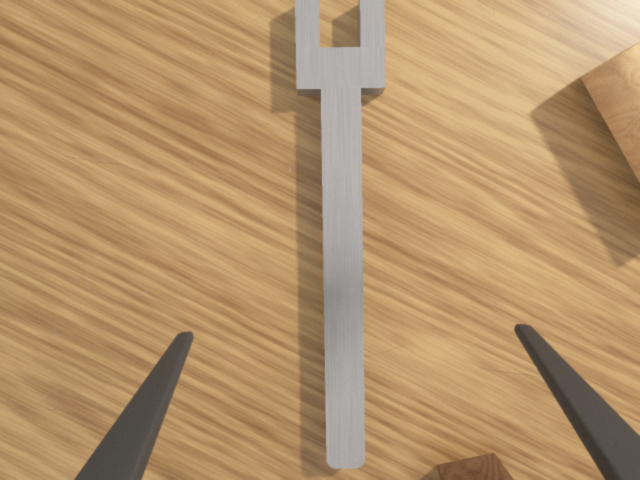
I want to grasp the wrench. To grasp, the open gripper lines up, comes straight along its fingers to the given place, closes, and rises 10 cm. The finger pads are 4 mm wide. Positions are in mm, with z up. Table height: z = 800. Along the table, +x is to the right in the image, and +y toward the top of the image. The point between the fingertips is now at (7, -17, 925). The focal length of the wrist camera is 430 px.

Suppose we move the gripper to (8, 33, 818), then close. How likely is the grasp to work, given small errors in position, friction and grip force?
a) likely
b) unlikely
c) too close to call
b
